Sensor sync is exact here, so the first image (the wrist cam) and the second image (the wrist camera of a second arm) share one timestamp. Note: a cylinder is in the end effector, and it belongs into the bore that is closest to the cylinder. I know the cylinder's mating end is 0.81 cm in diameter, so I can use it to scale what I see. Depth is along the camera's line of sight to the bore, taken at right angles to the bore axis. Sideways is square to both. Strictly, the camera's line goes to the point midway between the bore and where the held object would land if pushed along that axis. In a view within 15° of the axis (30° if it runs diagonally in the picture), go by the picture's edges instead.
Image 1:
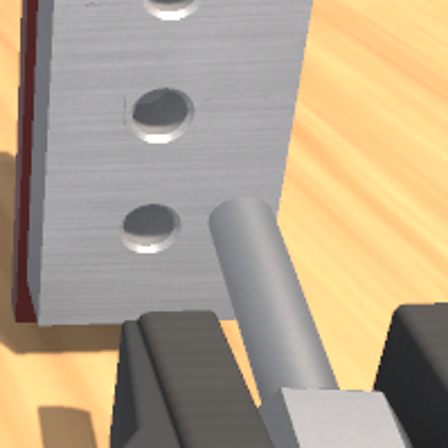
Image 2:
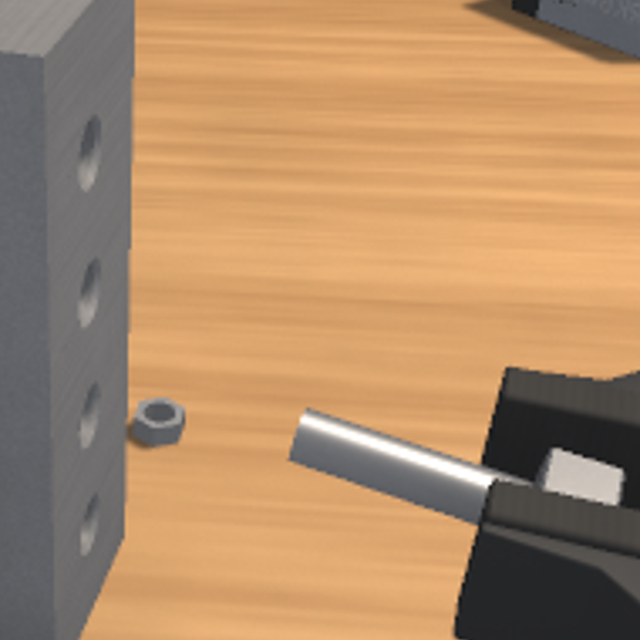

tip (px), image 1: [241, 220]
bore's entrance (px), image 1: [161, 115]
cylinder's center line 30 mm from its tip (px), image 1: [305, 413]
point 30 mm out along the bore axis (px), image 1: [223, 233]
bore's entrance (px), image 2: [90, 415]
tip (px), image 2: [298, 434]
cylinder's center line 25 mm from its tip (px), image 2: [469, 492]
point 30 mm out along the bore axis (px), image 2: [288, 454]
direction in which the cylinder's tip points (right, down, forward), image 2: [-0.92, -0.31, 0.25]
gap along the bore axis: 30.9 mm
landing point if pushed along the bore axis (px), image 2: [93, 395]
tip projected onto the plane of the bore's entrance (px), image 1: [173, 100]
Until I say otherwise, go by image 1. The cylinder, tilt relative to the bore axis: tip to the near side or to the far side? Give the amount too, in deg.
near side, 3°
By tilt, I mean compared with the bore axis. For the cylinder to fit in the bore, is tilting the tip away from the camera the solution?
Yes
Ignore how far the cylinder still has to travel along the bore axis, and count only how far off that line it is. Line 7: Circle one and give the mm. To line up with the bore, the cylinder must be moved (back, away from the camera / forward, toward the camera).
Back, away from the camera, 1.6 mm
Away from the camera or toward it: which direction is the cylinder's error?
Toward the camera.
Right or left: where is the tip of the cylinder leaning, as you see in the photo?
right
